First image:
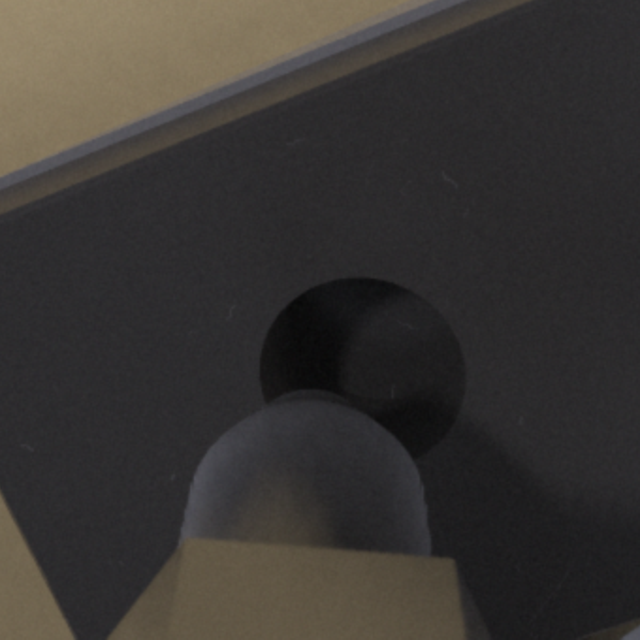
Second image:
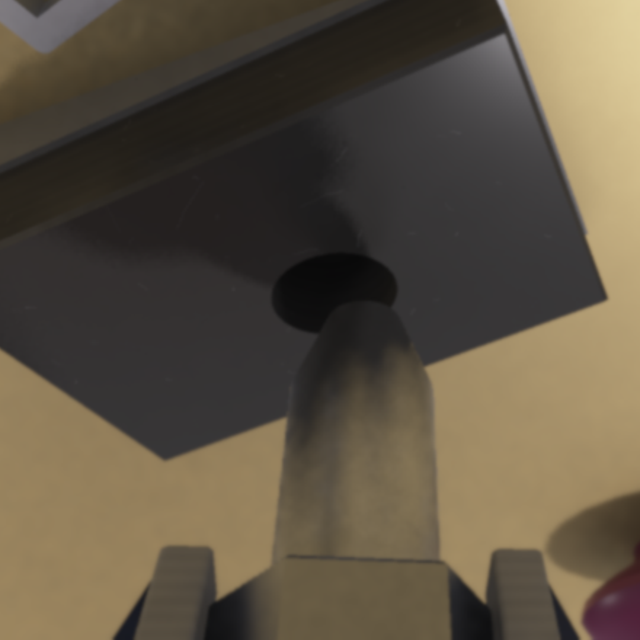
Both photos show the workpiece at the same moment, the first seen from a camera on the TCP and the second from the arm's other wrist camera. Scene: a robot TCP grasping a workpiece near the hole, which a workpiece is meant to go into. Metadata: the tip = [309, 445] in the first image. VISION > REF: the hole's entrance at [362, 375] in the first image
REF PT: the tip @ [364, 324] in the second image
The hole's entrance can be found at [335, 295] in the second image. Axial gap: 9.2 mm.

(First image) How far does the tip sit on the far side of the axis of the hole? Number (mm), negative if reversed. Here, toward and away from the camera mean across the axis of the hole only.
4

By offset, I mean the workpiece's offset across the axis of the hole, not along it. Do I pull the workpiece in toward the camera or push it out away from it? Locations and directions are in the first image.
Pull it in toward the camera, 4 mm.
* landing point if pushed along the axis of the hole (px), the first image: [323, 403]
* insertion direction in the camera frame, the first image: [0.08, -0.21, 0.97]

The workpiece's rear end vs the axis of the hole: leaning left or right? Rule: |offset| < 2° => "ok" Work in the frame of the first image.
right

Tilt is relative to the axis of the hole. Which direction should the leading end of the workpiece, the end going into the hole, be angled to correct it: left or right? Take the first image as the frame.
right
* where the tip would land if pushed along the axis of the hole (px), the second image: [358, 280]
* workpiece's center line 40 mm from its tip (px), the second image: [355, 581]
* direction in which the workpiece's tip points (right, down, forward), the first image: [-0.05, -0.22, 0.97]
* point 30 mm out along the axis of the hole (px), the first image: [319, 528]

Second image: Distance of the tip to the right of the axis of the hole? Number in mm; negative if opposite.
4

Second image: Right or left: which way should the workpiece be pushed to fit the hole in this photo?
It should be pushed to the left.
